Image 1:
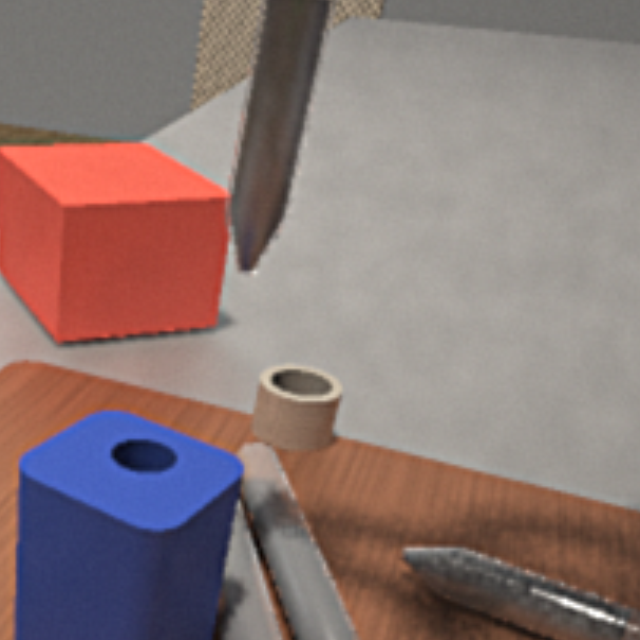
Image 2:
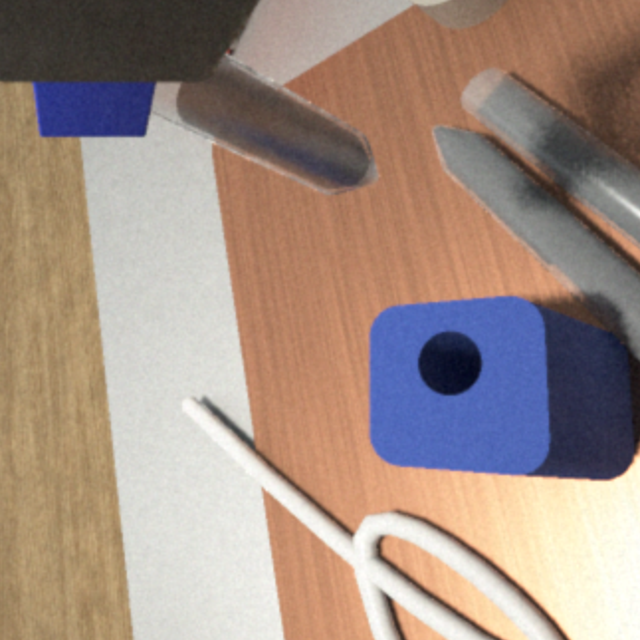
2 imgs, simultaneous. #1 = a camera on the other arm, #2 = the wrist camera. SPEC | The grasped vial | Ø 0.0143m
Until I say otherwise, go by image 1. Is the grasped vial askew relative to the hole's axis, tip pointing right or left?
left
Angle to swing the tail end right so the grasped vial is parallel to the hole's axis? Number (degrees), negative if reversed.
-1.6
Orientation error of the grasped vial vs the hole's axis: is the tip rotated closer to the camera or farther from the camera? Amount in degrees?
farther, 0.7°
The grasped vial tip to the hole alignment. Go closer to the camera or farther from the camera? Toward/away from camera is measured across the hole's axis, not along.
closer
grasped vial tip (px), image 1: x=244, y=272
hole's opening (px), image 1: x=143, y=455
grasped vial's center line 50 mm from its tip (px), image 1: x=293, y=26
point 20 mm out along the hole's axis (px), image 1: x=153, y=373
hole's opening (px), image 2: x=449, y=363
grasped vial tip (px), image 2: x=371, y=177
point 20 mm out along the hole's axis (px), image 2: x=404, y=352
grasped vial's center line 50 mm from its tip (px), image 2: x=222, y=101
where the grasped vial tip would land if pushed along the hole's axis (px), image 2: x=445, y=213
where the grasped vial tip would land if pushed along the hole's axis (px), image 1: x=223, y=401
